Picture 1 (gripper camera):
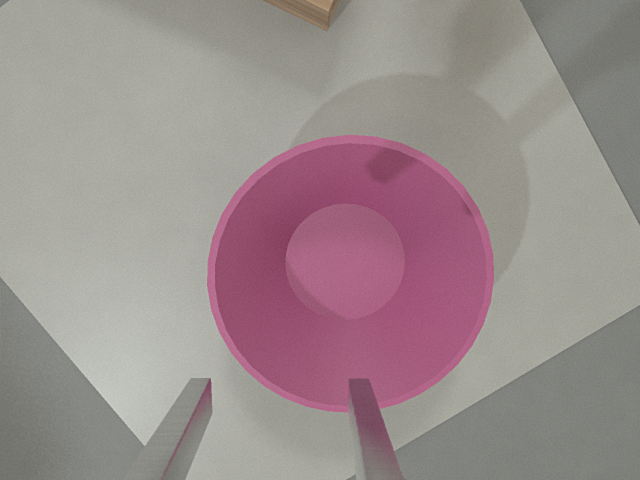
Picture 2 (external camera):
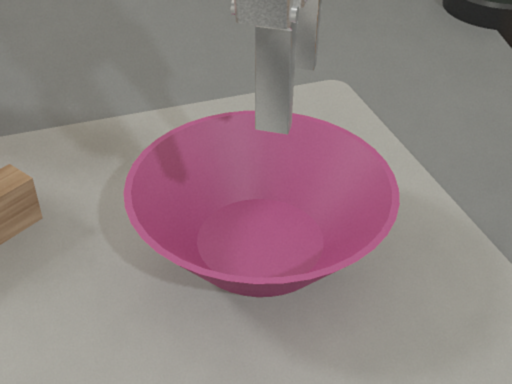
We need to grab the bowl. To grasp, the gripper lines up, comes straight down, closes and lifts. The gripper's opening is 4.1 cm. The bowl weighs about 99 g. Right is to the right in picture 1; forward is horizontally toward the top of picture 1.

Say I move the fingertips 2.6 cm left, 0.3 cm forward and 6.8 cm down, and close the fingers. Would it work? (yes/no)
no
